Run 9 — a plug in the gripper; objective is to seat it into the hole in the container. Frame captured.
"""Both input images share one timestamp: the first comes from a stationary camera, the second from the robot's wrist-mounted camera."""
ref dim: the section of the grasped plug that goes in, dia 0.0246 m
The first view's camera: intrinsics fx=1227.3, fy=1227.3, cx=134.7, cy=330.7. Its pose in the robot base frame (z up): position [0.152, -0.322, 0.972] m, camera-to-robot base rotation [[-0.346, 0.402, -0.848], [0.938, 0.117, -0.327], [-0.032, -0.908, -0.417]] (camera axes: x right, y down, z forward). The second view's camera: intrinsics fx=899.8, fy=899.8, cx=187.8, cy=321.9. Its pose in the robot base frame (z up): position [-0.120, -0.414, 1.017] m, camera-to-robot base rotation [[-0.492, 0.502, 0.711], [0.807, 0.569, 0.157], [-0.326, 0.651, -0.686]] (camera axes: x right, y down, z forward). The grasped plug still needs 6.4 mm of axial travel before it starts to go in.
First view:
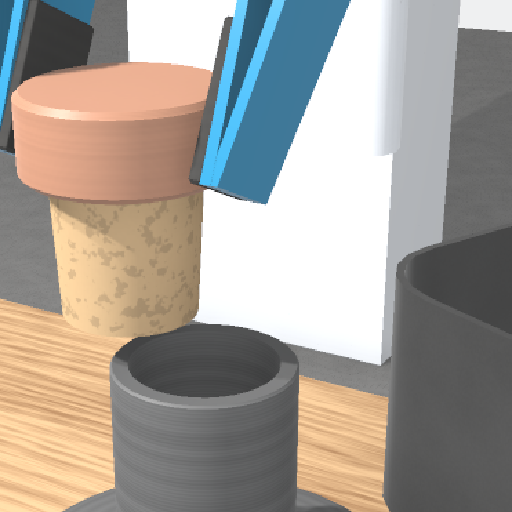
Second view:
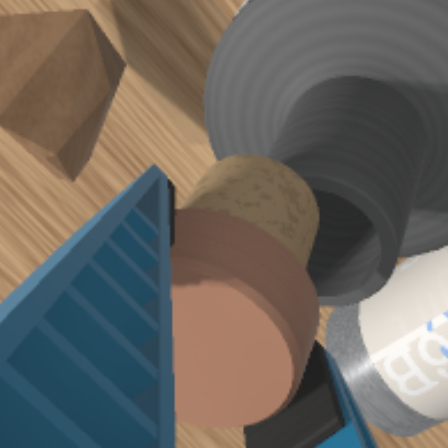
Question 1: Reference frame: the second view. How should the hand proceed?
Move the plug 12 mm to the right and 7 mm away from the viewer. Then slide it straight in.
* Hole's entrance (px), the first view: (204,362)
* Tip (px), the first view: (130,308)
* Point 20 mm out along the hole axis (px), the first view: (203,247)
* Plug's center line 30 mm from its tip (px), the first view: (124,133)
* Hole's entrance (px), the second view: (314,245)
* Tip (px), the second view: (256,210)
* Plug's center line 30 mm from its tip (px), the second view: (203,319)
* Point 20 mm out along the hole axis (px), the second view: (287,313)
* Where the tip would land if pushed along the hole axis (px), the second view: (265,190)
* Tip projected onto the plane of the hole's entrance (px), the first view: (131,343)
